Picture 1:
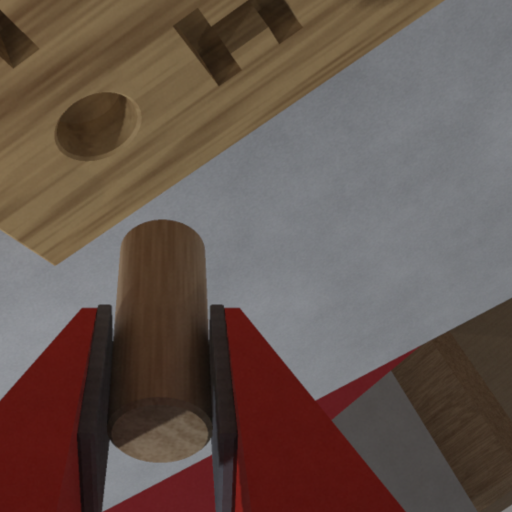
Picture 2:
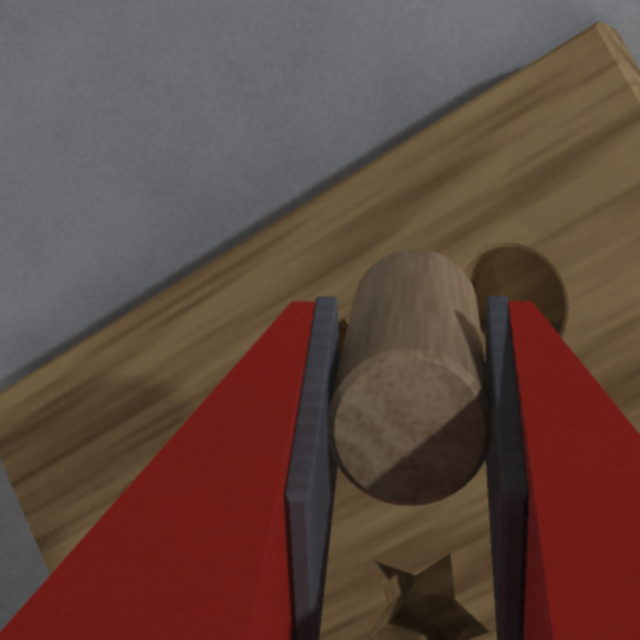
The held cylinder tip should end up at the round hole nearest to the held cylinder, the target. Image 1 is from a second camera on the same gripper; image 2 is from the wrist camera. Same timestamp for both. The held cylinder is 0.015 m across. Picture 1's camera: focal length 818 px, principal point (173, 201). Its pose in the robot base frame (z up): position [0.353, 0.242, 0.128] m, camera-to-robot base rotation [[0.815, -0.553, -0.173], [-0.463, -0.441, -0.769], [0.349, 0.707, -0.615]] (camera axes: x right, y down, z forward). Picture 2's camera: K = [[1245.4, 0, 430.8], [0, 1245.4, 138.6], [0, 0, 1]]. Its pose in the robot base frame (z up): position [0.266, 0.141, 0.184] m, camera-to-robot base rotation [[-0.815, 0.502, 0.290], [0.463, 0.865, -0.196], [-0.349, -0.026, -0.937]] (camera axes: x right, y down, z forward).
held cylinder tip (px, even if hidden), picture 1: (162, 249)
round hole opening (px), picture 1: (98, 127)
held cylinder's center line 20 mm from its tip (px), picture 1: (161, 334)
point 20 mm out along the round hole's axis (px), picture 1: (130, 199)
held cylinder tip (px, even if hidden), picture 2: (415, 308)
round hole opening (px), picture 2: (507, 305)
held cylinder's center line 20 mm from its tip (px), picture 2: (412, 362)
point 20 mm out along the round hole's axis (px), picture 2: (462, 320)
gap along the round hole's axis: 30.9 mm
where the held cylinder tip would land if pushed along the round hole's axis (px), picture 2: (492, 286)
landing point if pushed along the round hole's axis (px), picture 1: (110, 134)
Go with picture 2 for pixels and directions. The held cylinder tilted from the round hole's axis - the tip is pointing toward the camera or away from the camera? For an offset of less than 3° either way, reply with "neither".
away
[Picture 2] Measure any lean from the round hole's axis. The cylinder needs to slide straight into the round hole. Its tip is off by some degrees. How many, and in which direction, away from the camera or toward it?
16 degrees, away from the camera.
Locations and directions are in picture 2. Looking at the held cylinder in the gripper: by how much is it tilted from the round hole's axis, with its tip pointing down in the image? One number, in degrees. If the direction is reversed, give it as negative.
-16
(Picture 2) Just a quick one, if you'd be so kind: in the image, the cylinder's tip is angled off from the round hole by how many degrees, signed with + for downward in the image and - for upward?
-16°
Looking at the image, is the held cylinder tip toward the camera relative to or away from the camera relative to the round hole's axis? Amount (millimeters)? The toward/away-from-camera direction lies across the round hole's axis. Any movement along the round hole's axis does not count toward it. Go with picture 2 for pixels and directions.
1.3 mm away
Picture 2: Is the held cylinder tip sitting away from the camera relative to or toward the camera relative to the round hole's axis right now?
away
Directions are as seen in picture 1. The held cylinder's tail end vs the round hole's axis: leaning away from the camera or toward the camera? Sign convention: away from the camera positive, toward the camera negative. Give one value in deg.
-15
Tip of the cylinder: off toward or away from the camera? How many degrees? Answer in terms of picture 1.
Away, 15°
